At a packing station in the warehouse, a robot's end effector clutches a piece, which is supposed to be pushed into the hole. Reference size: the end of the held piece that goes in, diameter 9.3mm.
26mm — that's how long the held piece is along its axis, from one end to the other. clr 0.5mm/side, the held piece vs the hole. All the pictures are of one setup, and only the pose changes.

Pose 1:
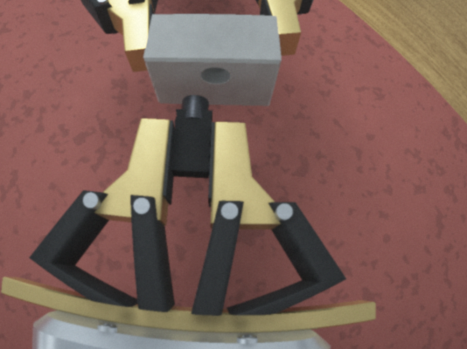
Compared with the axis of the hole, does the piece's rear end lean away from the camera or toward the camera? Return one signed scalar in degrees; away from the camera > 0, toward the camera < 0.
0.0
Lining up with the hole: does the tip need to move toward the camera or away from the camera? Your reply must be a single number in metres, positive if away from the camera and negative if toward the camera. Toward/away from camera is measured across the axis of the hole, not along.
-0.0034
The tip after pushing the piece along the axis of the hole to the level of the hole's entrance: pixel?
[197, 80]

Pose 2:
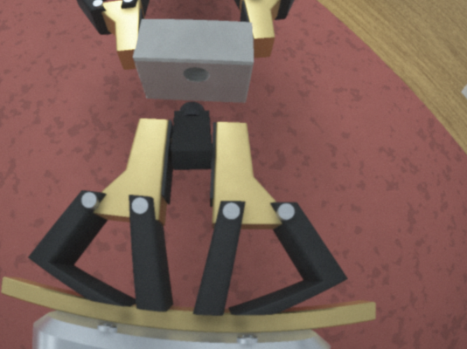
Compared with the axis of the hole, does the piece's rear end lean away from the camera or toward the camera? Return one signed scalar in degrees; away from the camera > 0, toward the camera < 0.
-30.3
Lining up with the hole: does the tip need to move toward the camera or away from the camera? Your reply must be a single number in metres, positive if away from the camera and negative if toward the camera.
+0.0036
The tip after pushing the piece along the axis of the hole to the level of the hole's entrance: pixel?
[195, 69]

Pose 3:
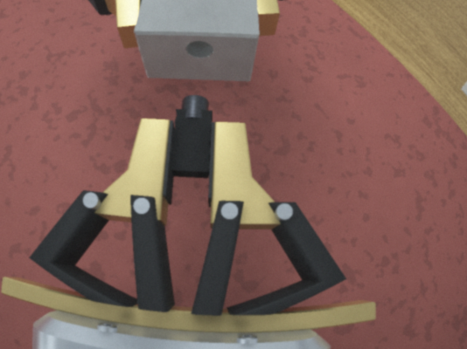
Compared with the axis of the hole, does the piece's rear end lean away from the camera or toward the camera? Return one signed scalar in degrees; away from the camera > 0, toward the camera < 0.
0.0
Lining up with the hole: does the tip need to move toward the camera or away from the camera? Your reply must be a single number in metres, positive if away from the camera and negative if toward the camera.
0.0000
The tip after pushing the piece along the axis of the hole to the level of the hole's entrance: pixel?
[199, 49]

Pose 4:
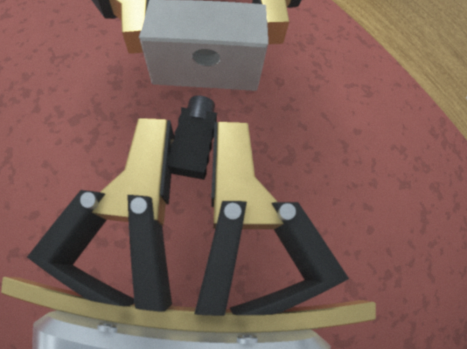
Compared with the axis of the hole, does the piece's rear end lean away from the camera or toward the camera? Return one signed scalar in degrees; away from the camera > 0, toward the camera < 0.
-1.7
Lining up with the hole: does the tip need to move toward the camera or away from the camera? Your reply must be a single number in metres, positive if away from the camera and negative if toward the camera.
-0.0016
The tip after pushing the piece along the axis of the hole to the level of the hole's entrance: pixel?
[206, 60]

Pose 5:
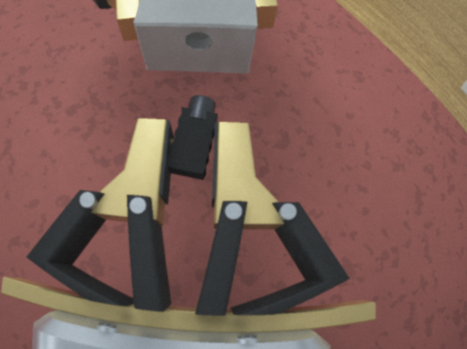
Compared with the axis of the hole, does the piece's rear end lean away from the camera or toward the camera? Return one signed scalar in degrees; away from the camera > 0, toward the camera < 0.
+0.8
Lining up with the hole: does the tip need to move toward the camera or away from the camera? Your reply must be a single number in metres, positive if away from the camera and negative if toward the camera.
-0.0007
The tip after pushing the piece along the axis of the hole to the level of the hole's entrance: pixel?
[206, 43]

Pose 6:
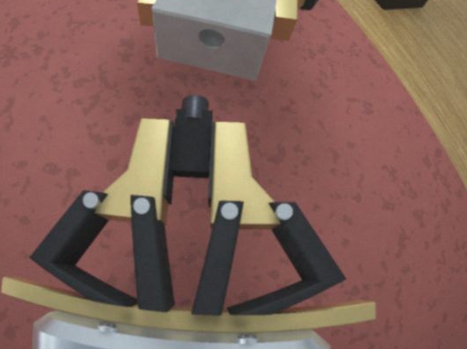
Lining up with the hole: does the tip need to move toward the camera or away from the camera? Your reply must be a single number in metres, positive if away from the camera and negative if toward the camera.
-0.0013
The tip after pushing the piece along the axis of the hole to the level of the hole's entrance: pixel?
[214, 41]

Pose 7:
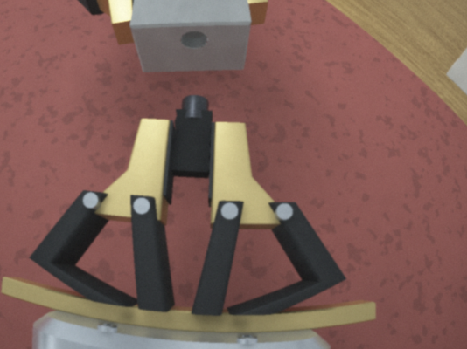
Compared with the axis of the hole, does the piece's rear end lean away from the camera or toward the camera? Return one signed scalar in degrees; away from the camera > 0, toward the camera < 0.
+0.7
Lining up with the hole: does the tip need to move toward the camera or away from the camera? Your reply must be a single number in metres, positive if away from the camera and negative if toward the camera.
+0.0004
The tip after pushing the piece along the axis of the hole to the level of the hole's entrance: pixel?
[194, 39]

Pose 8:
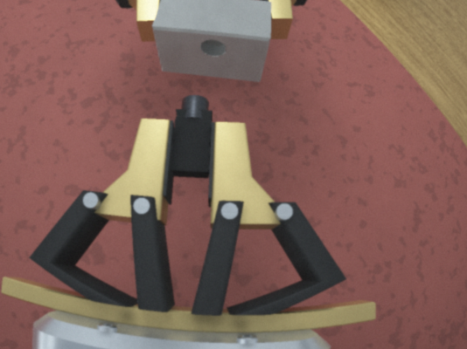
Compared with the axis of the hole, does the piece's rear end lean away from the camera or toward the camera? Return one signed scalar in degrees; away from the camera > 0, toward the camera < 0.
-0.9
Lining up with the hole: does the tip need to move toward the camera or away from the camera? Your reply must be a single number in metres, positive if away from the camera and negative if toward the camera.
+0.0044
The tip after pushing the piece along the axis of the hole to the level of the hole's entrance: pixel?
[206, 40]
